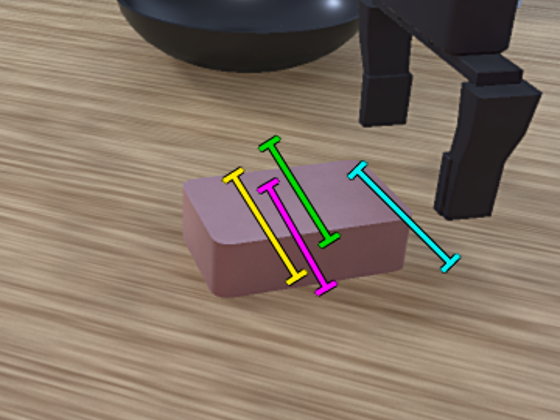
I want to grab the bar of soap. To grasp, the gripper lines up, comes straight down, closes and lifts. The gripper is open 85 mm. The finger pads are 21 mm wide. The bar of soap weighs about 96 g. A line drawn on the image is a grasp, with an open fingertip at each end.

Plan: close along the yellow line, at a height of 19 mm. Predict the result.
It's held firmly, and lifts cleanly.
